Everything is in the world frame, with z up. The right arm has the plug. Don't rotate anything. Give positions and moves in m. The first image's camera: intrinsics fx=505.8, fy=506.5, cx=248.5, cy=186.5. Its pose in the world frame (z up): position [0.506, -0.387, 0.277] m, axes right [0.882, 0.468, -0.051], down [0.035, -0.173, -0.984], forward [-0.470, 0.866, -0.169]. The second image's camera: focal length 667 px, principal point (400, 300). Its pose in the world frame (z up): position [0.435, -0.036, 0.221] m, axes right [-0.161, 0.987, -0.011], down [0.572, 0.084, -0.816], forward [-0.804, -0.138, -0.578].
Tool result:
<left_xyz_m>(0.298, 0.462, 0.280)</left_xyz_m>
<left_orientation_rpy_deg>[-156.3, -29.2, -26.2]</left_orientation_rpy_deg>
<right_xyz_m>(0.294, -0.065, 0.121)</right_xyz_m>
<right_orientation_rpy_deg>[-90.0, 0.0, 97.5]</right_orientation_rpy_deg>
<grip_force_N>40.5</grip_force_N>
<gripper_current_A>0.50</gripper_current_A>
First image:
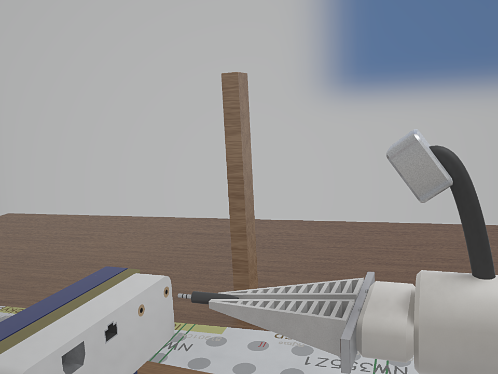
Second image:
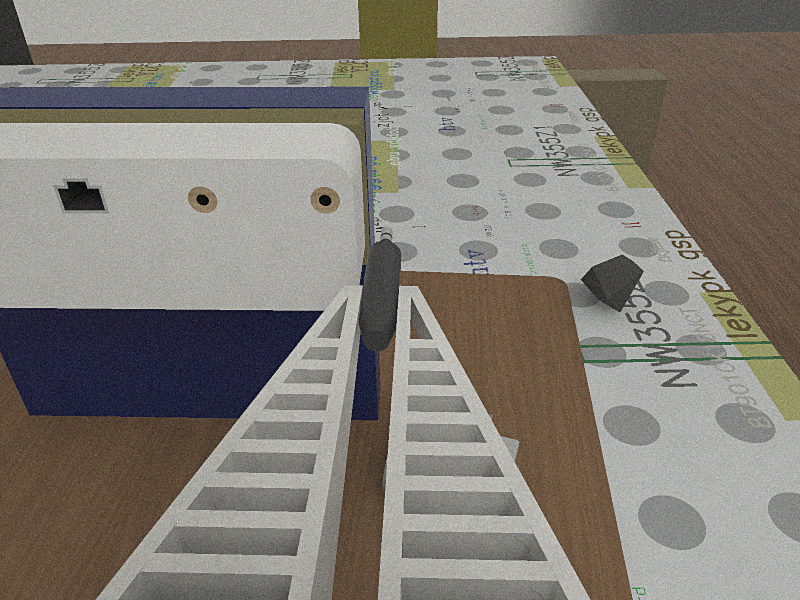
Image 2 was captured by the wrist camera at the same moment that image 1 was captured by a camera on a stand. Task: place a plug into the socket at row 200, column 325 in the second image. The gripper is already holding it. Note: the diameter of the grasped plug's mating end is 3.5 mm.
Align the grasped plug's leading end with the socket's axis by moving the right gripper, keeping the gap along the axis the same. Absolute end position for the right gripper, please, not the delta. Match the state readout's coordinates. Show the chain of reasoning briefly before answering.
Now at (0.294, -0.065, 0.121)
Move by (0.002, -0.018, 0.010)
x: 0.294 + 0.002 = 0.296
y: -0.065 - 0.018 = -0.083
z: 0.121 + 0.010 = 0.131
Answer: (0.296, -0.083, 0.131)

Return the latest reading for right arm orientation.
[-90.0, 0.0, 97.5]
